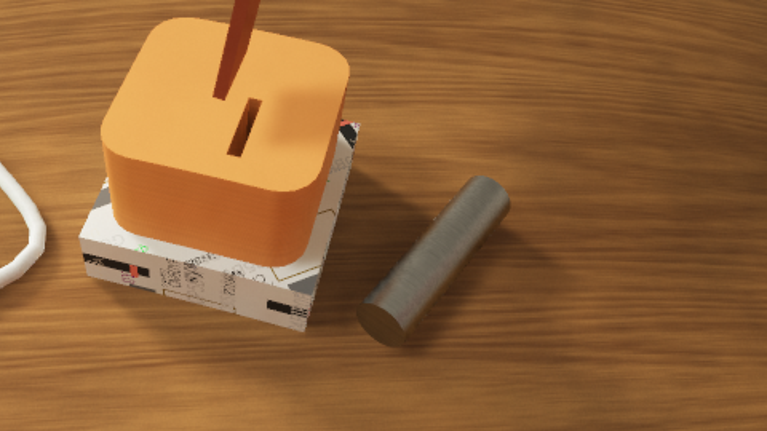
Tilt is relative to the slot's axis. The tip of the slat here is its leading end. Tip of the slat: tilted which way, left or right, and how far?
9° to the left

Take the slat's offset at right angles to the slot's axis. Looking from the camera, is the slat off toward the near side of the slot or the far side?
Far side

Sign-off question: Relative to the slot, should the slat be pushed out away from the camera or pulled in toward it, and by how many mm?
In toward the camera, 2 mm

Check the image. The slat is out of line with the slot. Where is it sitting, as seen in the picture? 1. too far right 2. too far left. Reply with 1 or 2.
2

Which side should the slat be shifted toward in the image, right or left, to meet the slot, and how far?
Right, 4 mm
